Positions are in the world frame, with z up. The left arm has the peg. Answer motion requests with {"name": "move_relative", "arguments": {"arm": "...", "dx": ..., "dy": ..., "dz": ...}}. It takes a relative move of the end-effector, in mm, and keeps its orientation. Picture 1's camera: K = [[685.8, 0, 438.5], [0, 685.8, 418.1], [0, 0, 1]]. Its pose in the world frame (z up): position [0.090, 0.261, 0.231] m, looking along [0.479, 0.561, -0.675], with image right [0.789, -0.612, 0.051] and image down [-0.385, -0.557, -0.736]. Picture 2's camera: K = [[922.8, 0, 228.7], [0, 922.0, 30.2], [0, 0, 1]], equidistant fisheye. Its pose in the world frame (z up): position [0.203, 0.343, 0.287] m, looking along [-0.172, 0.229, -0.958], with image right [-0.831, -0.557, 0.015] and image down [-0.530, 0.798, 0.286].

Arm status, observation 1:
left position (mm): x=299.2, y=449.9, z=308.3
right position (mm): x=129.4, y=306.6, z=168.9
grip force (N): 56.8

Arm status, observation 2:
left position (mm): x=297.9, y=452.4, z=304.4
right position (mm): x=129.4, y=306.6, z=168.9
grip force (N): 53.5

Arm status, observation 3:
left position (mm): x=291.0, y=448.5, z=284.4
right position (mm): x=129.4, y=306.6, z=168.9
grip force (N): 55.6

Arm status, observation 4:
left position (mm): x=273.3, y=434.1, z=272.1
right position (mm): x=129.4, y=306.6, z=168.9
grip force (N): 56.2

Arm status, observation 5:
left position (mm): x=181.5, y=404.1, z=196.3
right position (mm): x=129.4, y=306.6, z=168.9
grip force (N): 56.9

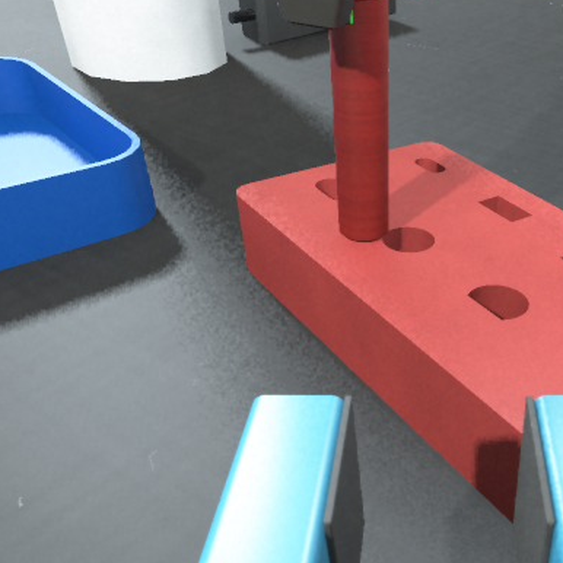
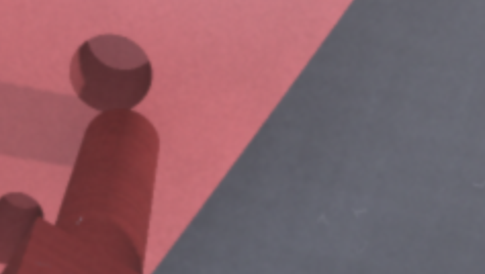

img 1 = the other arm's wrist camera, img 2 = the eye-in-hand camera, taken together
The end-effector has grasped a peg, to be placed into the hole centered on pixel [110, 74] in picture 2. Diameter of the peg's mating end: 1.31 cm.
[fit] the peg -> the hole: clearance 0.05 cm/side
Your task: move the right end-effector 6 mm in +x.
{"name": "move_relative", "arguments": {"arm": "right", "dx": 6.0, "dy": 0.0, "dz": 0.0}}
